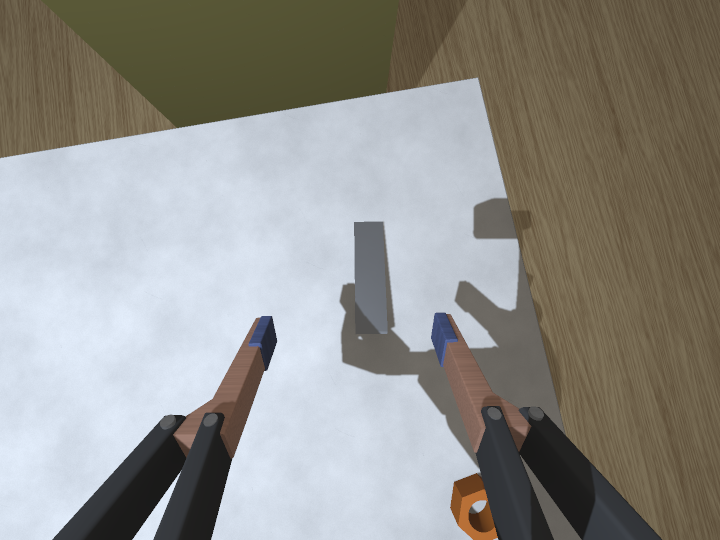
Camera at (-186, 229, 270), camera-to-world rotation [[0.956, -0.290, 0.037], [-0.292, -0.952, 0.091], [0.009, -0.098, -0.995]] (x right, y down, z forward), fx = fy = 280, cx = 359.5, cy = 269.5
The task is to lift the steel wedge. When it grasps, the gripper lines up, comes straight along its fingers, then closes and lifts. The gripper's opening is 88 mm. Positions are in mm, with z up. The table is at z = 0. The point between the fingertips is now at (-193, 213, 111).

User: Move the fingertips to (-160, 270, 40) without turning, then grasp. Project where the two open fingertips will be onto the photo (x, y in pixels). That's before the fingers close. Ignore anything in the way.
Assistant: (319, 241) and (425, 239)

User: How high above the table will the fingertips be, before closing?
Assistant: 40 mm

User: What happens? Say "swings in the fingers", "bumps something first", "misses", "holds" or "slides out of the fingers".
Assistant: misses
